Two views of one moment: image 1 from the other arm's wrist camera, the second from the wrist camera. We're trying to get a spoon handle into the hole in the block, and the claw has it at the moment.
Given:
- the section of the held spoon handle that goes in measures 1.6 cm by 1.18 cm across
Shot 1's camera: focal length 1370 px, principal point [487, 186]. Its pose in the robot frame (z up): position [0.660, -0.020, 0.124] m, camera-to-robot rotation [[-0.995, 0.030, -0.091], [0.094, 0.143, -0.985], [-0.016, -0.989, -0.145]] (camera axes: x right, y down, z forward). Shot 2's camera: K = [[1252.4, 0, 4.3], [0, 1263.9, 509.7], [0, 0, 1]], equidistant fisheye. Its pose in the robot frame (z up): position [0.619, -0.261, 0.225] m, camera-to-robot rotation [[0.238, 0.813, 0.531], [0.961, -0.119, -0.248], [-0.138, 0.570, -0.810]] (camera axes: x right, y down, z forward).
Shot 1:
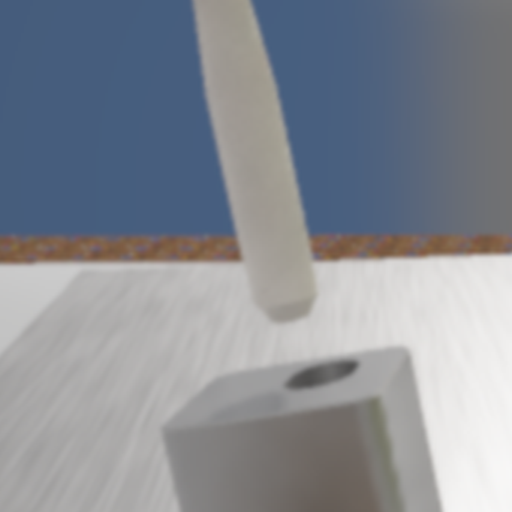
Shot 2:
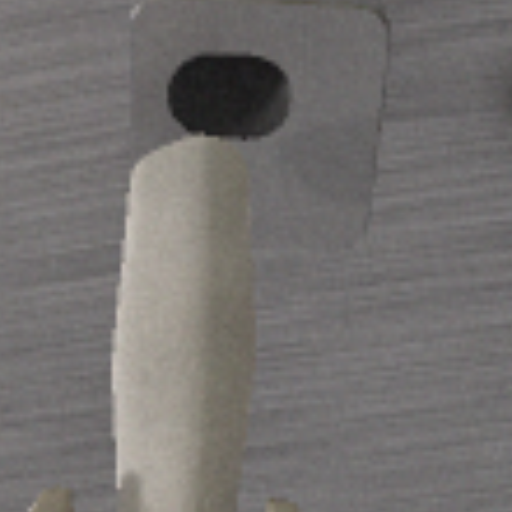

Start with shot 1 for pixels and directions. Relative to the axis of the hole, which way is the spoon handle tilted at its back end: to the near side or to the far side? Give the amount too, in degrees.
0.0 degrees
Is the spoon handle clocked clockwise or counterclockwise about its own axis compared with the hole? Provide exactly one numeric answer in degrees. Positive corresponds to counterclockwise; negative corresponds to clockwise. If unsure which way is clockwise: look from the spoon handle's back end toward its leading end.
+27.6
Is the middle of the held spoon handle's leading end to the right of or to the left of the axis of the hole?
Left
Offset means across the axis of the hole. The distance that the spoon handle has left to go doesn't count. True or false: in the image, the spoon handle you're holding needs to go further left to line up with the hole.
False
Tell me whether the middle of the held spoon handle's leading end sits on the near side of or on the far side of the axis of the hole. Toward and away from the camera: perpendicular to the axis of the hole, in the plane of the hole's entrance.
Far side
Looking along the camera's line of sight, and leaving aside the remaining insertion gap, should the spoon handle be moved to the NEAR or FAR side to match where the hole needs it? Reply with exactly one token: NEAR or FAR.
NEAR
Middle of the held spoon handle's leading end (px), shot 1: [289, 317]
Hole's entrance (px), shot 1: [322, 374]
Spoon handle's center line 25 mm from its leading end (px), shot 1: [261, 187]
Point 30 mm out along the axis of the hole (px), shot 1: [287, 215]
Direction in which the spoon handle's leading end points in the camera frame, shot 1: [0.19, 0.97, 0.12]
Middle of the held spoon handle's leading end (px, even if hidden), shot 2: [189, 165]
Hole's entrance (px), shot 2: [229, 97]
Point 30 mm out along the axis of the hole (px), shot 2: [234, 208]
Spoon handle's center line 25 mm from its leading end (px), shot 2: [186, 269]
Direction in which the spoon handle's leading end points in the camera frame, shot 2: [0.13, -0.71, 0.70]
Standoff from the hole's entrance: 10.4 mm
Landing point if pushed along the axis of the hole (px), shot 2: [190, 129]
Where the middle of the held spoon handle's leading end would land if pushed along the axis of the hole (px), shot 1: [301, 370]
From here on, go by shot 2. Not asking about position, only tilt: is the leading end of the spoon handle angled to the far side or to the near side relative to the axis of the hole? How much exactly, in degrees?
0.0 degrees
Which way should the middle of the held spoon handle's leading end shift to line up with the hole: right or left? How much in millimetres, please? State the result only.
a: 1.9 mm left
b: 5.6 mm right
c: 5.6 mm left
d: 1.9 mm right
b
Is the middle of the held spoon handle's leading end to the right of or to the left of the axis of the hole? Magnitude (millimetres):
Left, 5.6 mm
